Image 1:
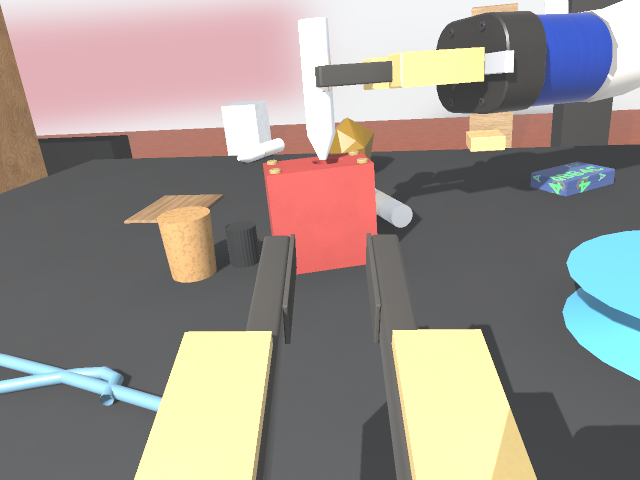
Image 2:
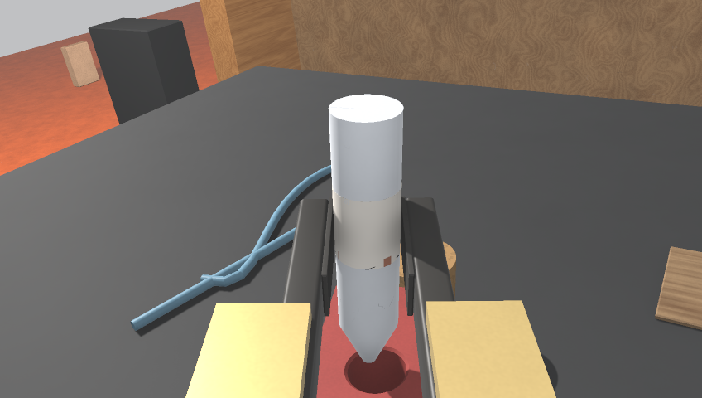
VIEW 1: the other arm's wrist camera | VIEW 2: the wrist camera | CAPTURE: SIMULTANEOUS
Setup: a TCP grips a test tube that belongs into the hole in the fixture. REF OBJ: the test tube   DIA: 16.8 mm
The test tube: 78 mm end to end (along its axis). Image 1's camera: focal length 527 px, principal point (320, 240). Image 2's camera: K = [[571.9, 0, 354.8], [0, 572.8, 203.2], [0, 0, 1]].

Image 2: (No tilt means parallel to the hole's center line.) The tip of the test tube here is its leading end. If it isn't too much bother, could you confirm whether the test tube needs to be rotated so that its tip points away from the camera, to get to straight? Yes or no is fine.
No
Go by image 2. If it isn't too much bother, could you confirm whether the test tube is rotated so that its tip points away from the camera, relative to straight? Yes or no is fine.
Yes
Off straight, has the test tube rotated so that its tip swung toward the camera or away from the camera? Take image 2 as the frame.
Away from the camera
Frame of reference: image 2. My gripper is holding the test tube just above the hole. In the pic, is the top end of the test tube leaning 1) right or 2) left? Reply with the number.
1
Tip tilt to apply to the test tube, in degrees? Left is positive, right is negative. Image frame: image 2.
-4.7°
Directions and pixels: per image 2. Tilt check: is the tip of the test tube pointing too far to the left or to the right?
left
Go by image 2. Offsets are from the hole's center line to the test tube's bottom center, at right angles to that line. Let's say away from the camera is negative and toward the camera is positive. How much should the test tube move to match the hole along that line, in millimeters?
+3 mm
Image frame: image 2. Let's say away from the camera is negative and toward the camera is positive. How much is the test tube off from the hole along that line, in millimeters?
-3 mm
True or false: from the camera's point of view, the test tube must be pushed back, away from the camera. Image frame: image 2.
False
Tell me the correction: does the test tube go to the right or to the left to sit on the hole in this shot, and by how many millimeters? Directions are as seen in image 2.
To the right, 2 millimeters
